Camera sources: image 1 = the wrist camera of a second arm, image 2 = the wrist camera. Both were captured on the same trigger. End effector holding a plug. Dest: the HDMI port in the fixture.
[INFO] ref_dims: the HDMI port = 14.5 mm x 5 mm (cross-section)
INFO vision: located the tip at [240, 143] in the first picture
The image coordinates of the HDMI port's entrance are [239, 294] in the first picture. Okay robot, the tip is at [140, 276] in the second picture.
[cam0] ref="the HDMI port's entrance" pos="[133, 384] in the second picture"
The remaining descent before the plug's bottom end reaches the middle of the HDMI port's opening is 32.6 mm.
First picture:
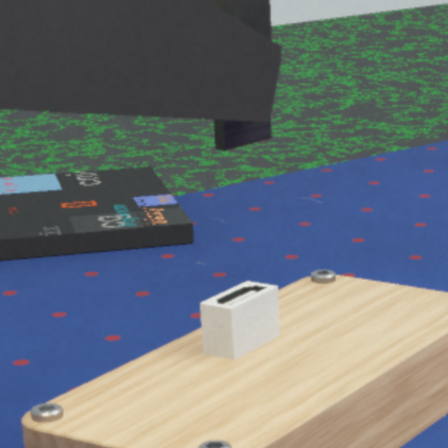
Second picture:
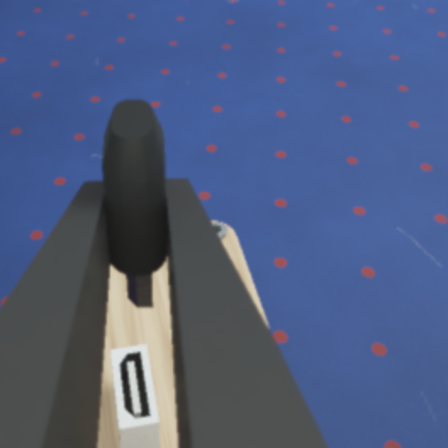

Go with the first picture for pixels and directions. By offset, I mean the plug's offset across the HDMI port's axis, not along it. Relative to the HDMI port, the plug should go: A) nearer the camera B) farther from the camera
B
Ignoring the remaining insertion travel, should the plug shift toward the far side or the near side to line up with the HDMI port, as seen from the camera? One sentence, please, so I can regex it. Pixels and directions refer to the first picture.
It should shift toward the far side.
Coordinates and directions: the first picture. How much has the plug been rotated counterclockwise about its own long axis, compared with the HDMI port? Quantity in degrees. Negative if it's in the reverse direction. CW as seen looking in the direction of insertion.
-8
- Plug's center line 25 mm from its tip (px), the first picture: [234, 18]
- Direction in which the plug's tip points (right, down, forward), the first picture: [0.00, 0.93, 0.38]
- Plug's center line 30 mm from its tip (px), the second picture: [133, 146]
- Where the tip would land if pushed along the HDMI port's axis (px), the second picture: [145, 383]
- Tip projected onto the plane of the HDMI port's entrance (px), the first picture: [248, 296]
